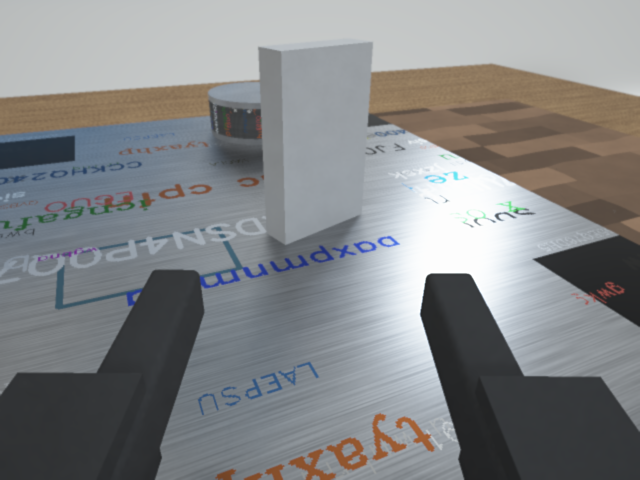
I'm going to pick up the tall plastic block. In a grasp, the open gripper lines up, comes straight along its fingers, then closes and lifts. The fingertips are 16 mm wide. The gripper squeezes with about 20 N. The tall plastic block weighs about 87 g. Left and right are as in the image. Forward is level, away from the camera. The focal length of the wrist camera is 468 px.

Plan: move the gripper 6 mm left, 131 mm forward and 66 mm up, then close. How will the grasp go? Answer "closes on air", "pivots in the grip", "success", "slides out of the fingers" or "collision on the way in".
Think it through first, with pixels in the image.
Open fingertips: [238, 3] and [372, 5]
Their height above the table: 114 mm
Way in: clear.
Between the pads: nothing. They close 9 mm to the side of it.
Answer: closes on air

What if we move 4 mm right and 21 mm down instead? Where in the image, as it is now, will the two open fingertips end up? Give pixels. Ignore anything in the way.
[223, 348] and [426, 350]

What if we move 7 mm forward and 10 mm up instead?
[204, 248] and [421, 251]
